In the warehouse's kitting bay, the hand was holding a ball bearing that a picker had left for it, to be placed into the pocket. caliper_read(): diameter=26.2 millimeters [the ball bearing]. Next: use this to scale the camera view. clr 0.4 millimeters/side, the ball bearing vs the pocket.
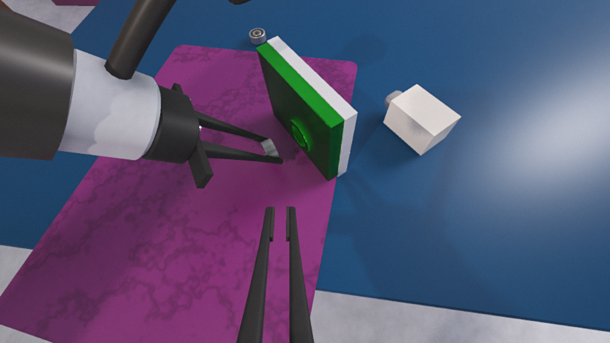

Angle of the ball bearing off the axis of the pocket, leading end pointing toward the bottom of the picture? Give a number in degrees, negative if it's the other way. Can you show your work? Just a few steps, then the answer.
Leading end at [274, 148]
10 mm back along its center line: [266, 152]
If it were straight, that would be at [267, 153]
The difference has a component of 0.8 px toward the top of the picture
At about 0.9 px/mm, that's 0.8 / 0.9 = 0.9 mm
Its back end leans asin(0.9 / 10) = 5° that way, so its leading end points toward the bottom of the picture
Final answer: 5

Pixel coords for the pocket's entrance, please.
[298, 136]

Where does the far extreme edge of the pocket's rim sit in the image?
[295, 138]

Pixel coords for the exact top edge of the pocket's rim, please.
[292, 126]

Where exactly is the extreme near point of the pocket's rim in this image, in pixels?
[300, 134]

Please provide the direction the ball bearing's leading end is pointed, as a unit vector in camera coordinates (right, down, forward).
[0.88, -0.44, 0.16]

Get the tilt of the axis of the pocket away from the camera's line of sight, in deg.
75

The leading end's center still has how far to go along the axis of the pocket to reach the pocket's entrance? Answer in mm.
29.3 mm

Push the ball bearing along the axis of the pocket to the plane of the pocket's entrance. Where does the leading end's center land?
[296, 136]
